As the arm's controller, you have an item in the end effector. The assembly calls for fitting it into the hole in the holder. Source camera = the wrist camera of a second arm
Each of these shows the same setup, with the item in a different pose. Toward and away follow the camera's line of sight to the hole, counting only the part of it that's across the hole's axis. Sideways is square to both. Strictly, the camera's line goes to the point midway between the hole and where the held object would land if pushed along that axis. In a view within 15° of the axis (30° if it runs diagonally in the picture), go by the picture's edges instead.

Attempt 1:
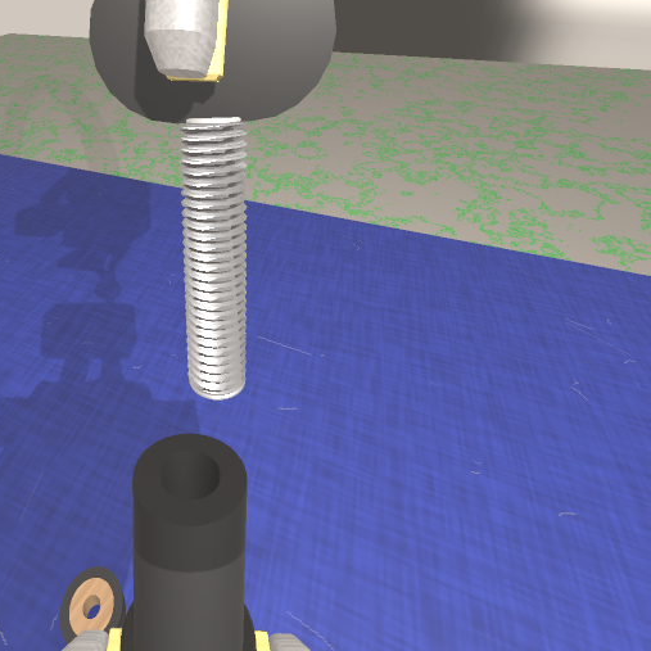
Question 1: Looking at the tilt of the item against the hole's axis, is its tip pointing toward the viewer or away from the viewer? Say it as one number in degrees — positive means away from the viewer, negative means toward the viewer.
9
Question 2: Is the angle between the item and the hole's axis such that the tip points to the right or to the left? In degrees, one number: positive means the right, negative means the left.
2
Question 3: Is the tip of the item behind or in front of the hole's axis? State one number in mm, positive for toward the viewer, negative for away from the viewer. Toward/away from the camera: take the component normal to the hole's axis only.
0.9
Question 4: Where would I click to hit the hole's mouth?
[189, 473]

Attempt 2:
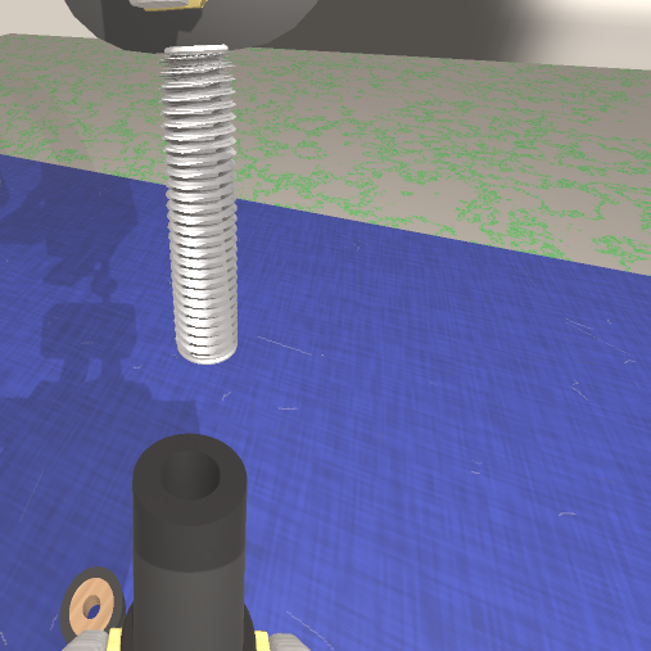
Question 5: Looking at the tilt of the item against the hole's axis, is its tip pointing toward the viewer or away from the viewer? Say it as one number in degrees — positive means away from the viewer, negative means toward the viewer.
12
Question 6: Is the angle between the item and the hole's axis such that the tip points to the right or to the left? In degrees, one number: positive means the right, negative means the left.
3
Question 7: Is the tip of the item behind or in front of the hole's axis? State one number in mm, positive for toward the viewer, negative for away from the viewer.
3.5
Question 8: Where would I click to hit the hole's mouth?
[189, 473]

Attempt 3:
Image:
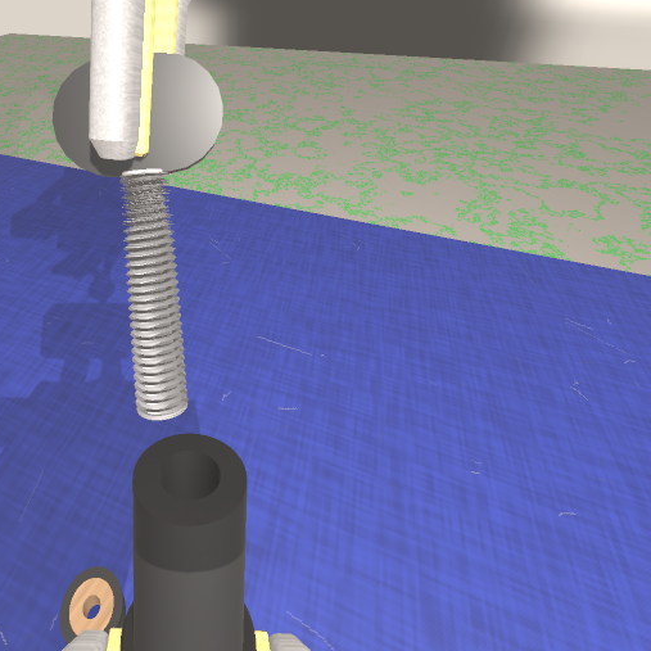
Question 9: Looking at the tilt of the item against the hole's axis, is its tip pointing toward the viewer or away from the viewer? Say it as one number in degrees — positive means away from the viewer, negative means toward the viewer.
-8
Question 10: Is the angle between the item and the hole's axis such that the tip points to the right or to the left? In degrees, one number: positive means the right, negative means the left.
5
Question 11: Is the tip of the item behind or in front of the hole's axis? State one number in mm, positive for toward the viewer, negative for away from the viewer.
-2.7
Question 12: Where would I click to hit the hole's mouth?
[189, 473]

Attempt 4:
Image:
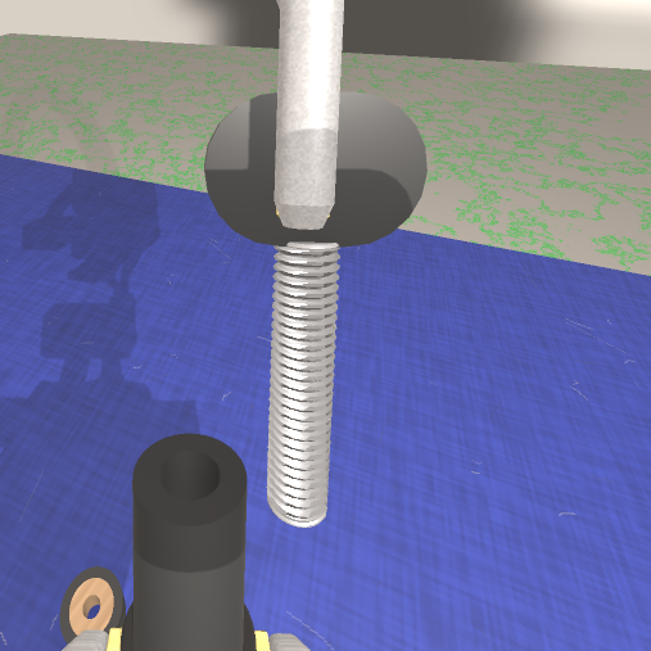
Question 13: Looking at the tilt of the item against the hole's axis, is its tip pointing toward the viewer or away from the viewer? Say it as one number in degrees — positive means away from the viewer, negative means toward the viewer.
0
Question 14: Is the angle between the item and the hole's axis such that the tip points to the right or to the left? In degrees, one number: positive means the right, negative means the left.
0
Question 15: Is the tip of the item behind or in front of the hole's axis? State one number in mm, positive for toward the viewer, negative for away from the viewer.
2.1
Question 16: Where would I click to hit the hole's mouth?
[189, 473]

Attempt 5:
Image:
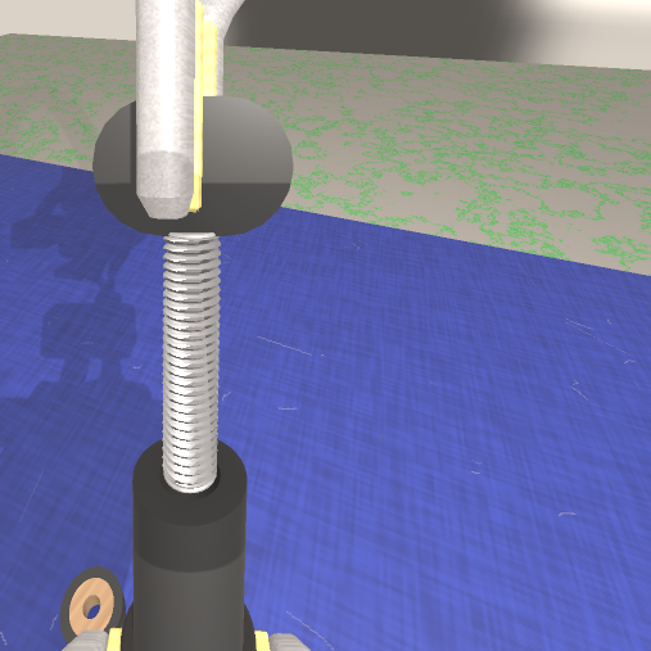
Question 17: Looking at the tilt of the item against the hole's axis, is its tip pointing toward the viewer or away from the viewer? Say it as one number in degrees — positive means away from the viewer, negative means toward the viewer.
0
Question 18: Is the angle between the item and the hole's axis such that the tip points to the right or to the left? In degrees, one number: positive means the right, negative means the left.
0
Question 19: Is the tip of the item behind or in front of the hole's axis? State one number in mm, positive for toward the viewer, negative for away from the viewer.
0.0
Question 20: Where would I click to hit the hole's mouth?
[189, 473]

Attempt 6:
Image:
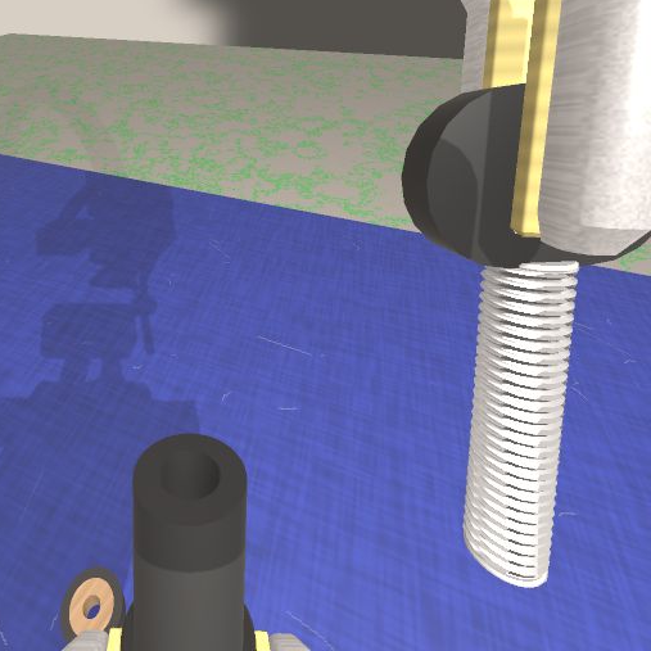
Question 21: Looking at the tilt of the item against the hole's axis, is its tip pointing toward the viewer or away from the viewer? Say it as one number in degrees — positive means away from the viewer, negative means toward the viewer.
2
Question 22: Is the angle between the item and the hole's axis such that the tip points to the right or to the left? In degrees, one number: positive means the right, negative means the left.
2
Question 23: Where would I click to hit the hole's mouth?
[189, 473]

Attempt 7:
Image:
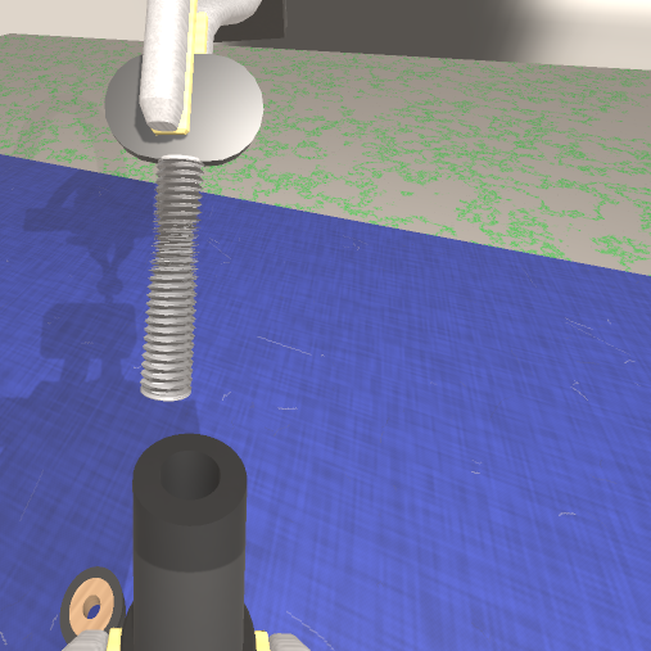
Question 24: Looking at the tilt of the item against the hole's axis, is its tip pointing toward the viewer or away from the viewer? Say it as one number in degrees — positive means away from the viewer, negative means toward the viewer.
-14
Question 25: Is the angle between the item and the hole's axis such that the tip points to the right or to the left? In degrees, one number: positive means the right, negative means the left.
-3
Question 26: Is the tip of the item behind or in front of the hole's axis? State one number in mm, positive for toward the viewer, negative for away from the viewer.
-2.9
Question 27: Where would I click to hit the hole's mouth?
[189, 473]

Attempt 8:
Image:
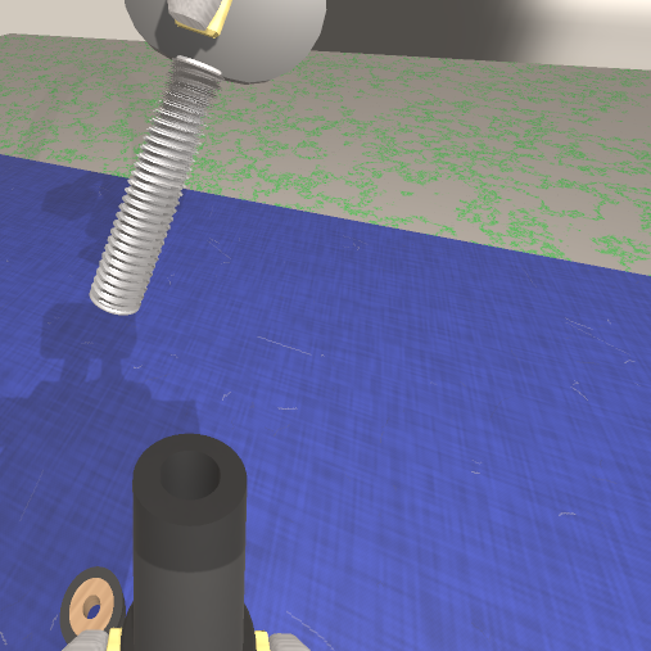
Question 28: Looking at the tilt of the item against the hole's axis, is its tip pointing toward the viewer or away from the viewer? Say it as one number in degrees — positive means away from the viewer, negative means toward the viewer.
7
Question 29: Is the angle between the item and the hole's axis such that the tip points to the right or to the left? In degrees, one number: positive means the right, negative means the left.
-19
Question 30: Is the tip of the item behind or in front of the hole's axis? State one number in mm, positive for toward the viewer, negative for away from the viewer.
-3.9
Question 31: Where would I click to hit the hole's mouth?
[189, 473]
